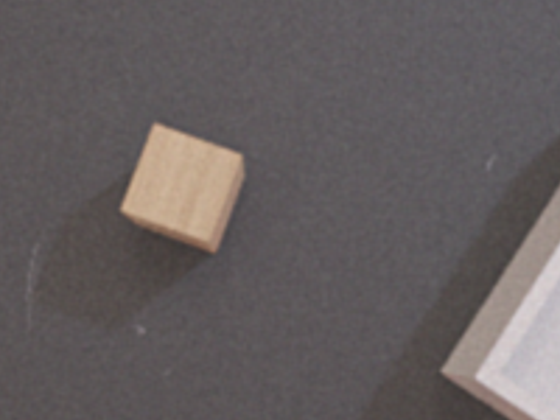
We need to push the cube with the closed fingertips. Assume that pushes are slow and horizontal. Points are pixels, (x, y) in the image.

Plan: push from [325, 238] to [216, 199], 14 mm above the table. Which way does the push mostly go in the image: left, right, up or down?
left

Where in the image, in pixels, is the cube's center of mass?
[186, 191]

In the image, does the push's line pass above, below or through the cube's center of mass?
Through it

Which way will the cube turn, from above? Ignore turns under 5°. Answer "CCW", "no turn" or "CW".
no turn
